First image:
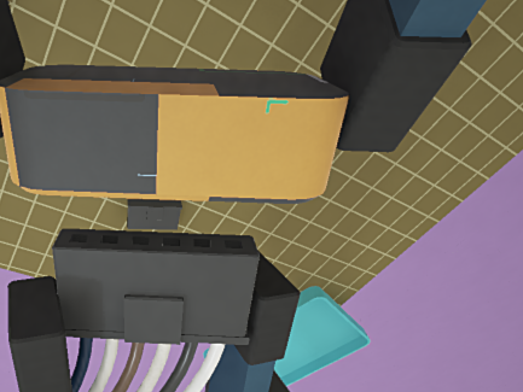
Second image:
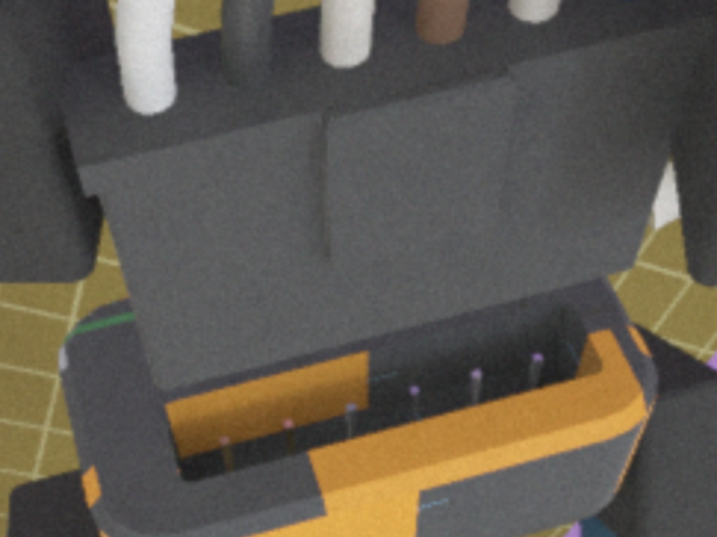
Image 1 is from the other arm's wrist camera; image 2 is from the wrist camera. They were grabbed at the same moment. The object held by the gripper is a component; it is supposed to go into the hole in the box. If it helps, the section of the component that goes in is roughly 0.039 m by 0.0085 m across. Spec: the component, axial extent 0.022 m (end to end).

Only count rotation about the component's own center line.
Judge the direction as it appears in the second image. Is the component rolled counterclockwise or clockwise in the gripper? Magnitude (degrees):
Counterclockwise, 19 degrees
